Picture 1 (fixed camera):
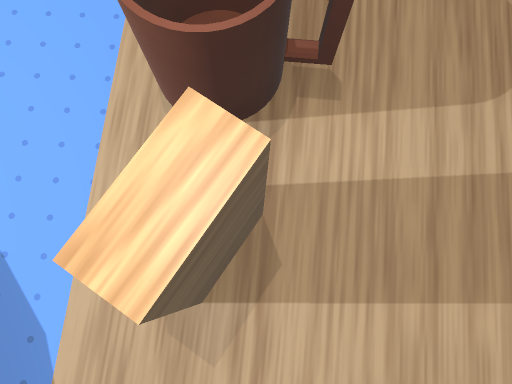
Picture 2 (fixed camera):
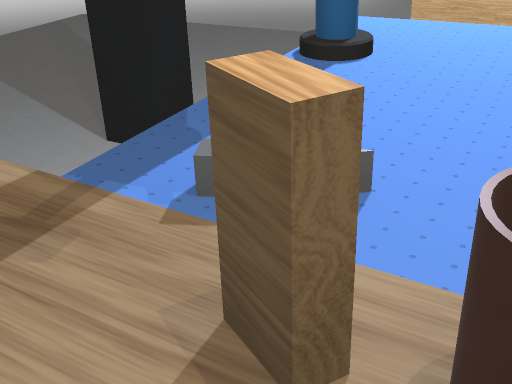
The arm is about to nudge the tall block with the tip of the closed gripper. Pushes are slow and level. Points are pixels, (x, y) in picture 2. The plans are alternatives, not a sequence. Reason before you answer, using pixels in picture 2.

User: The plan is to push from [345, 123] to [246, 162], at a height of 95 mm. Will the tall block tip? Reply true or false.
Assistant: Center of mass: [280, 225]
The push is 95 mm up, and the edge of the base is 16 mm past the center of mass.
Tipping takes table friction over about 0.2, and most tables have more.
Answer: true

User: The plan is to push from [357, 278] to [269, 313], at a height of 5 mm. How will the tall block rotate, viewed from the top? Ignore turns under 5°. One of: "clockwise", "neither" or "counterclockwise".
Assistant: Center of mass: [280, 225]
Looking along the push, its line passes 16 mm right of the center of mass.
Pushing on the right turns it counterclockwise.
Answer: counterclockwise
